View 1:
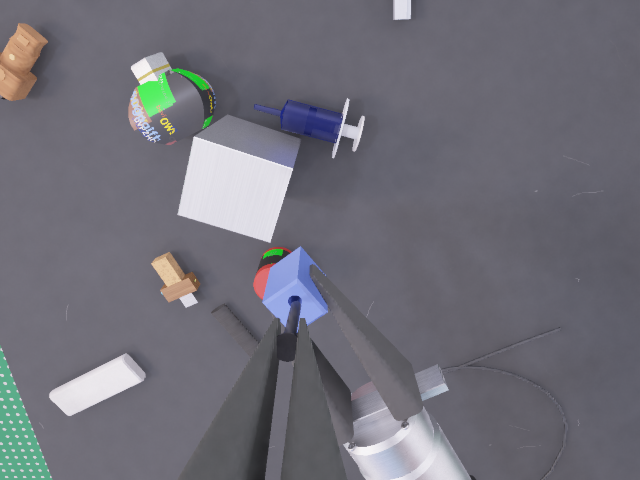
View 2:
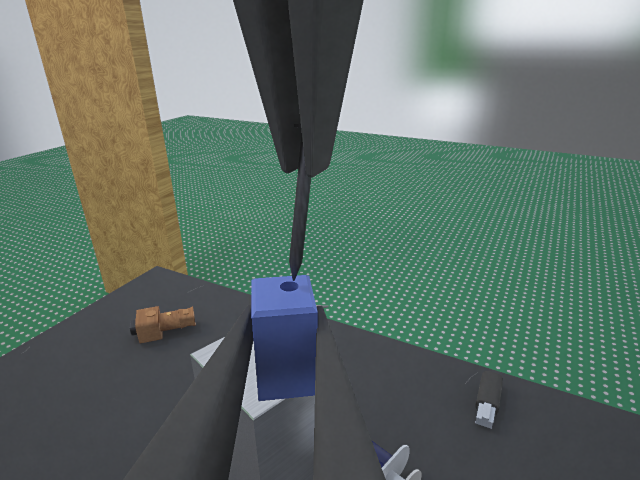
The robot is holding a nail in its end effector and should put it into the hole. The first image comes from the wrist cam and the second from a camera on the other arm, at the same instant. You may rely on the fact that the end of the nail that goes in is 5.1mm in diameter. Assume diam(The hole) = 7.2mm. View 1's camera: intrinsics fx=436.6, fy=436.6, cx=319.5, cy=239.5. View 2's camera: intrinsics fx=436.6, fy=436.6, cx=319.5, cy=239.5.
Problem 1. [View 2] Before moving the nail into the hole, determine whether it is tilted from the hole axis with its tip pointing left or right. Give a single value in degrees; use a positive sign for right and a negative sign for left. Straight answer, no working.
-7
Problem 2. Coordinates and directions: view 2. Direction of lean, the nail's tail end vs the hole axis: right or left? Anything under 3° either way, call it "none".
Right
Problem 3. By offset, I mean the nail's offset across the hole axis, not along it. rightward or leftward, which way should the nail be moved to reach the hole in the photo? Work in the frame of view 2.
leftward
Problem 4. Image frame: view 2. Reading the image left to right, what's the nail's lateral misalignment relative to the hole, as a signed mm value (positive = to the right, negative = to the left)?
+1.7 mm
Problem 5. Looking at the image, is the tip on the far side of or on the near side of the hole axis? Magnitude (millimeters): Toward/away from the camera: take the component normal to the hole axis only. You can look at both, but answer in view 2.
Far side, 0.4 mm
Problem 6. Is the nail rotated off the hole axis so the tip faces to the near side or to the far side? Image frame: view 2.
Near side
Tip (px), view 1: (297, 301)
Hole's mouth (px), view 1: (295, 301)
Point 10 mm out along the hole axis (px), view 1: (293, 312)
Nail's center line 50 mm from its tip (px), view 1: (288, 340)
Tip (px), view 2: (293, 280)
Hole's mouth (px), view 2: (289, 286)
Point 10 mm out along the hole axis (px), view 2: (288, 263)
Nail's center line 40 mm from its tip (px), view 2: (304, 175)
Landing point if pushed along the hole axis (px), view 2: (293, 285)
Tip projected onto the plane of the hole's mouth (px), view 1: (297, 299)
